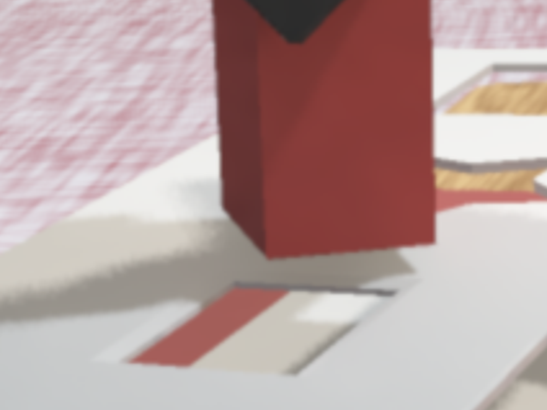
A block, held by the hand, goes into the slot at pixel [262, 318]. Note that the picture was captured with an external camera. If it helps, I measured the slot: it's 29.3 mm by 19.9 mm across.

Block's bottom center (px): (323, 227)
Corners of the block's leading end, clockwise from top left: (221, 211), (374, 197), (436, 245), (266, 260)
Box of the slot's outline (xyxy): [115, 274, 399, 368]
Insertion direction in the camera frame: [0.10, 0.94, 0.32]
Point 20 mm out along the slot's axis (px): (248, 134)
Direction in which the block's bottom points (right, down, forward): [0.07, 0.96, 0.28]
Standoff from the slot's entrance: 2.8 mm
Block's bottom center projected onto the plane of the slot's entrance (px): (325, 250)
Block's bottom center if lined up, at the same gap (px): (260, 293)
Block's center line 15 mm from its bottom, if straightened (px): (315, 100)
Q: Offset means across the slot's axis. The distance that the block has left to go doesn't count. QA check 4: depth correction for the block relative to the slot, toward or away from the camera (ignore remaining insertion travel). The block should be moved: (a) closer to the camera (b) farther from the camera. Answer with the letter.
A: a
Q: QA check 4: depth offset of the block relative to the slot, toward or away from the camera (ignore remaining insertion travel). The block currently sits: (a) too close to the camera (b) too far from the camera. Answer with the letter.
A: b
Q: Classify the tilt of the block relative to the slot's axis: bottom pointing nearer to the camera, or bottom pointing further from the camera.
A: Nearer
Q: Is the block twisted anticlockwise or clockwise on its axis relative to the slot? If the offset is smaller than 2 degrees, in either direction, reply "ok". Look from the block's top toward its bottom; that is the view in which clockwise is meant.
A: Anticlockwise
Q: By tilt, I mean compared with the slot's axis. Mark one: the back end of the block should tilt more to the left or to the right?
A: left
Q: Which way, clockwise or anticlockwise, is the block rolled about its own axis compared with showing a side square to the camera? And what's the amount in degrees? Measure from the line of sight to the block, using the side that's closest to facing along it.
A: Anticlockwise, 12 degrees
